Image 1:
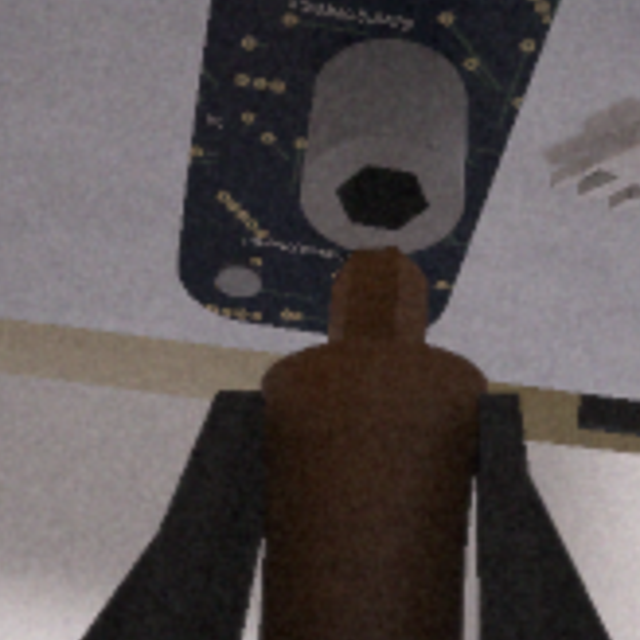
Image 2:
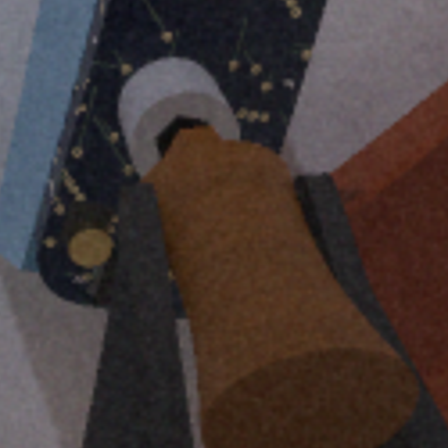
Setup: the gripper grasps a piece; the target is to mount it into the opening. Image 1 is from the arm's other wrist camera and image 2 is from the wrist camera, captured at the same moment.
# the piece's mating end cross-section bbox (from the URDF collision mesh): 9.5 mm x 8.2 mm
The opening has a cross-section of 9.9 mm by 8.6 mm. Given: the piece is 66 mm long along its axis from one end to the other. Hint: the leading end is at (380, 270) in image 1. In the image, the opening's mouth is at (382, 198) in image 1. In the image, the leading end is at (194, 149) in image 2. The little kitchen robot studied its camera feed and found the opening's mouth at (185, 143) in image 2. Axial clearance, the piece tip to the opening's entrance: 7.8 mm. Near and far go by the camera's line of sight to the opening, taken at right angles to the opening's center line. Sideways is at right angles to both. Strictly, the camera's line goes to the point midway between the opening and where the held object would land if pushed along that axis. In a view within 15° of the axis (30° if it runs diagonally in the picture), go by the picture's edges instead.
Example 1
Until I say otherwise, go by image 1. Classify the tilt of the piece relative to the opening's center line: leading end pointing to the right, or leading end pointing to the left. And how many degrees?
0.0°
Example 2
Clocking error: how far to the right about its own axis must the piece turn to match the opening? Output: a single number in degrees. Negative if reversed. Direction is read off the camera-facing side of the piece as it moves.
17.8
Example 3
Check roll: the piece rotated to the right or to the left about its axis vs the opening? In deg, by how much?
left, 17.8°
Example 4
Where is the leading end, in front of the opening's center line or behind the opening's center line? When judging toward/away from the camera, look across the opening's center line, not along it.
behind
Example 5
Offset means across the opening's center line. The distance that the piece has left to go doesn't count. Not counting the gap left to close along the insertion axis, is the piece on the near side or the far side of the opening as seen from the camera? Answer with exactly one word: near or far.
far
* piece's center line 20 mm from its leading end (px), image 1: (370, 435)
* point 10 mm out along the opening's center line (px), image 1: (377, 271)
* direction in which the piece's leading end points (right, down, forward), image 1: [-0.01, -0.80, 0.60]
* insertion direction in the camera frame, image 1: [-0.01, -0.80, 0.60]
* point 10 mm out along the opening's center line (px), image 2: (197, 170)
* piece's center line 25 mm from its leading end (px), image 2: (229, 226)
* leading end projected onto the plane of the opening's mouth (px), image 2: (185, 129)
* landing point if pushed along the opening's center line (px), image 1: (384, 214)
